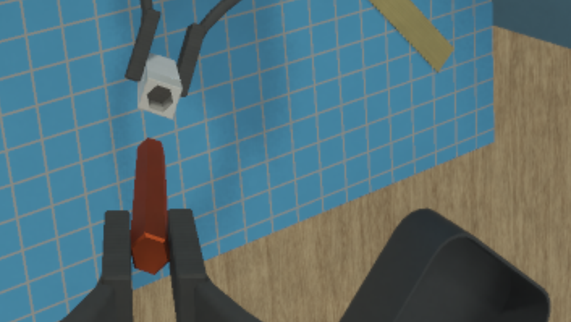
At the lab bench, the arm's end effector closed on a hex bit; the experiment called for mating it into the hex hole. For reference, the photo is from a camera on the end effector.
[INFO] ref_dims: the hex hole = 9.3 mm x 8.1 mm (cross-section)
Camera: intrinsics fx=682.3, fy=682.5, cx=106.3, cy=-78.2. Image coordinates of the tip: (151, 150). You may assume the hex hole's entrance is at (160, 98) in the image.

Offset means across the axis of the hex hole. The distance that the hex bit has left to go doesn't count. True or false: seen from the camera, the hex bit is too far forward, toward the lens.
False
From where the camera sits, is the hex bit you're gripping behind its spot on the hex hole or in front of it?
Behind
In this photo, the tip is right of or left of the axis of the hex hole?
left
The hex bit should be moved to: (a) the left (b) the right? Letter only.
b
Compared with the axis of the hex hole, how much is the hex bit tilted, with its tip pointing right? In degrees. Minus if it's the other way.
1
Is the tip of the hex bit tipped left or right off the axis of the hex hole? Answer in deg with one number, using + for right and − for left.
1
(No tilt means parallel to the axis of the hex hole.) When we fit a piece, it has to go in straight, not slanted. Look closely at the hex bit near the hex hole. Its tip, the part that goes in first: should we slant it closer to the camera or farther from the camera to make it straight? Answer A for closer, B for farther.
A
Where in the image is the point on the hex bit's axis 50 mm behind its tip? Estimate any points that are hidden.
(150, 217)
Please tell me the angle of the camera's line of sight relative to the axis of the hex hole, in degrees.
15°
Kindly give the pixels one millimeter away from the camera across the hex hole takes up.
3.0
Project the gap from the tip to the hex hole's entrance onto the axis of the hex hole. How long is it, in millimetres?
Can't tell exactly from nearly end-on: about 12 to 37 mm. A side view would help.
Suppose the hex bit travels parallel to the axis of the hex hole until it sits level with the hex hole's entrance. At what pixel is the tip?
(149, 131)
